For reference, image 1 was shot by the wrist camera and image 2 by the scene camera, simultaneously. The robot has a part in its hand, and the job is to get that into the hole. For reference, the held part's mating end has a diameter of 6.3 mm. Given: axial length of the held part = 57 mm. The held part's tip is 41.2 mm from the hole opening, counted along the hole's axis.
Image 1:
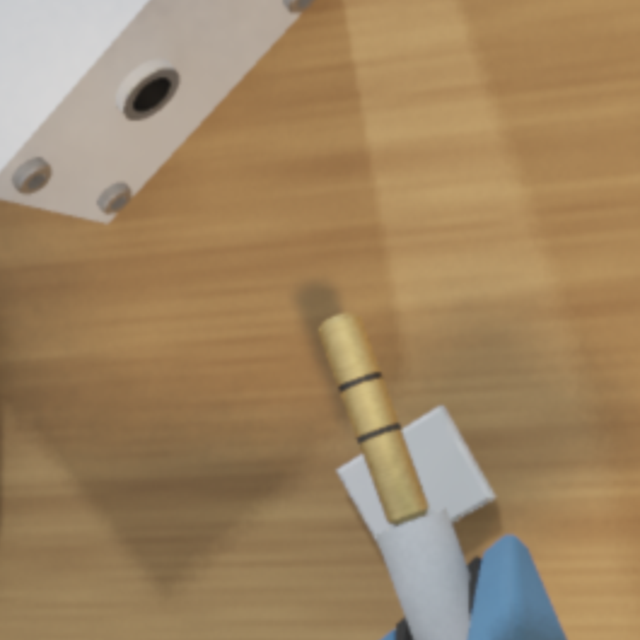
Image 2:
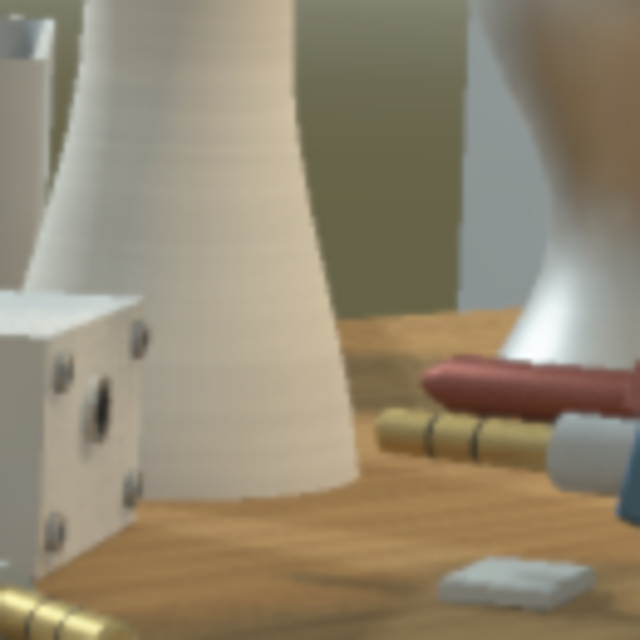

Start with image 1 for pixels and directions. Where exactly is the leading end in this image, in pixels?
x=337, y=318
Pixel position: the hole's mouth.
x=151, y=94
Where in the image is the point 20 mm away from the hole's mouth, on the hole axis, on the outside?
x=240, y=202
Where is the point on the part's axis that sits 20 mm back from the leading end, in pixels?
x=386, y=453
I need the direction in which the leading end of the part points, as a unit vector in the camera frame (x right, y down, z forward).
[-0.34, -0.94, -0.05]
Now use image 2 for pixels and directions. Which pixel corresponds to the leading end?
x=382, y=430
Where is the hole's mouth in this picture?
x=102, y=410
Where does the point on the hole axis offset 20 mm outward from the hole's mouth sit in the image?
x=237, y=417
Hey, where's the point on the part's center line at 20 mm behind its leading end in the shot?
x=503, y=444
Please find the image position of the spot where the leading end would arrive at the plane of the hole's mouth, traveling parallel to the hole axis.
x=102, y=414
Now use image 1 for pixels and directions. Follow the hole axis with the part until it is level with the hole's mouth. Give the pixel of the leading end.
x=153, y=96
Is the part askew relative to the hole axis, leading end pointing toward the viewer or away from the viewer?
Toward
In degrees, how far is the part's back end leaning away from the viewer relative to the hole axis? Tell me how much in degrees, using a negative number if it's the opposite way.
5
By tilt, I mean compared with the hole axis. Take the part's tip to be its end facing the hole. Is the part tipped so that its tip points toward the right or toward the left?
Its tip points toward the right.
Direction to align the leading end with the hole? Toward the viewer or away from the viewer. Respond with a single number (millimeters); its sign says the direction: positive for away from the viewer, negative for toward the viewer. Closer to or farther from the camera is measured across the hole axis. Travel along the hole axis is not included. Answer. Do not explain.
-1
